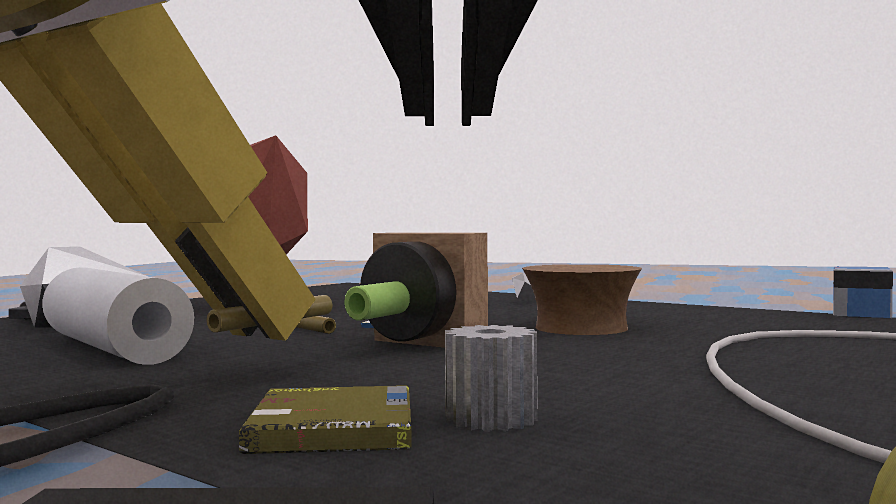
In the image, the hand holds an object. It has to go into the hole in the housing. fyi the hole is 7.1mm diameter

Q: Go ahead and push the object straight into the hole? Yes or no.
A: No. Move the object 1.2 mm toward the bottom of the picture and 6.7 mm toward the viewer. Then push it straight in.
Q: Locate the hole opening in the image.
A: (356, 303)
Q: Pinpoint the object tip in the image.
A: (324, 304)
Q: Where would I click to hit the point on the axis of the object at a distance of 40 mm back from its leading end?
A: (230, 318)
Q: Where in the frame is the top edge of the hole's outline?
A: (355, 292)
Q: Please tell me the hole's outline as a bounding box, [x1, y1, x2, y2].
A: [348, 292, 365, 314]
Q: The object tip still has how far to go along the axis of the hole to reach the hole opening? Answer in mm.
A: 8.1 mm
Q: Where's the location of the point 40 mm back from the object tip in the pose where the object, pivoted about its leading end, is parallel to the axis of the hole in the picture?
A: (229, 318)
